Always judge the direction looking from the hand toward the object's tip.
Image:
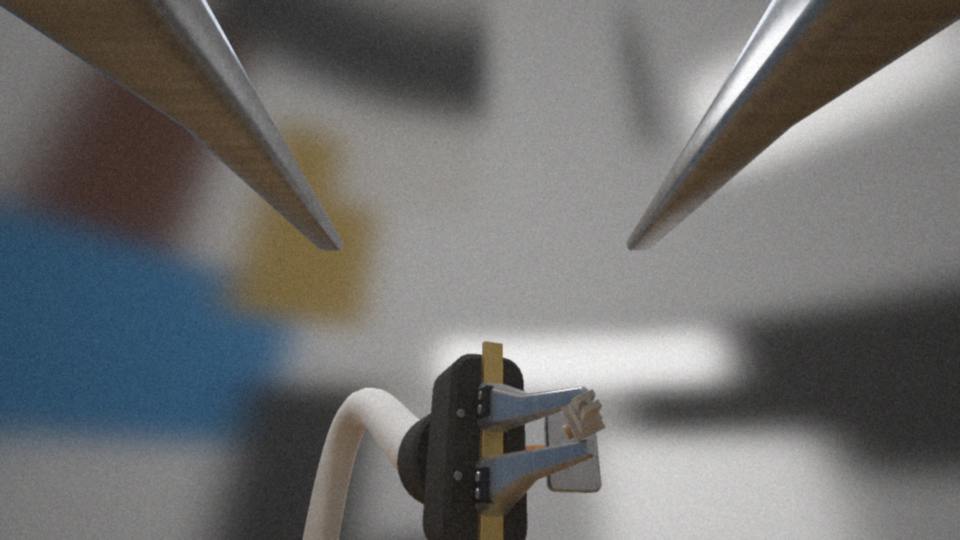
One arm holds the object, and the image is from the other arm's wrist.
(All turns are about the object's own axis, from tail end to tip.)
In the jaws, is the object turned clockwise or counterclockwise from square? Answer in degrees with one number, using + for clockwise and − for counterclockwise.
24.7
